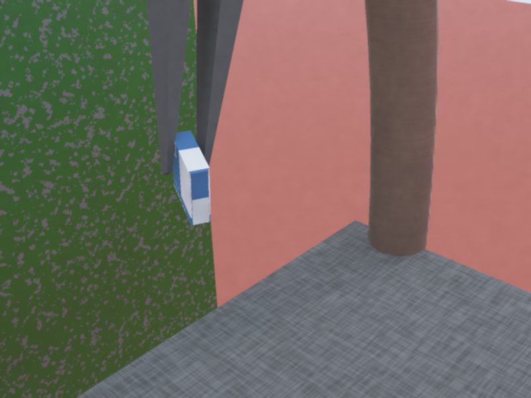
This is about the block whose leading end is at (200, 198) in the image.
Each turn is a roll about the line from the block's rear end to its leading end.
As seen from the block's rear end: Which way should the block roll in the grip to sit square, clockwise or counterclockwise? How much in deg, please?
Counterclockwise, 22 degrees
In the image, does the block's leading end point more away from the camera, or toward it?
Toward
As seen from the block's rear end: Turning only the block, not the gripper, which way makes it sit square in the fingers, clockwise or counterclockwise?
Counterclockwise
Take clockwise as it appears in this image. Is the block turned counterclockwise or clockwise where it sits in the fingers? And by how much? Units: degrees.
Counterclockwise, 22 degrees
